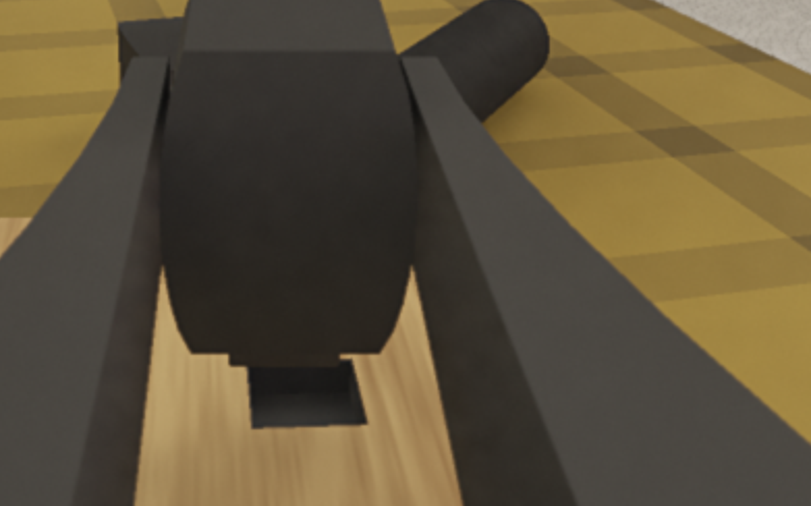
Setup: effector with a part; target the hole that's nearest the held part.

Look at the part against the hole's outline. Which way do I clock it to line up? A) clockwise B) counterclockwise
B
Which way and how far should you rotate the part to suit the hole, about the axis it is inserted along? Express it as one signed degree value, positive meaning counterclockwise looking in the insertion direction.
+3.1°
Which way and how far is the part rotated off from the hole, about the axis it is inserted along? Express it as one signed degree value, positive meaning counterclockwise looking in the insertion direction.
-3.1°
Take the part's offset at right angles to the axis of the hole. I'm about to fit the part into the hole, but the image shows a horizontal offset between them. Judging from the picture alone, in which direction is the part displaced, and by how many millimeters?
Left, 3.1 mm.
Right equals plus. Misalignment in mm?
-3.1 mm
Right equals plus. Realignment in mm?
3.1 mm
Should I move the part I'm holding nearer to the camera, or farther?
I should move it farther.
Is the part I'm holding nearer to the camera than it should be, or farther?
It's nearer than it should be.
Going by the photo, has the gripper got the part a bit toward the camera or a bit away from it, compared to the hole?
A bit toward the camera, 4.8 mm.
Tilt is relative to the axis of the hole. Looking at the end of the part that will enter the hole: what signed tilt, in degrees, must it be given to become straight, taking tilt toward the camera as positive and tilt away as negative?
4.4°
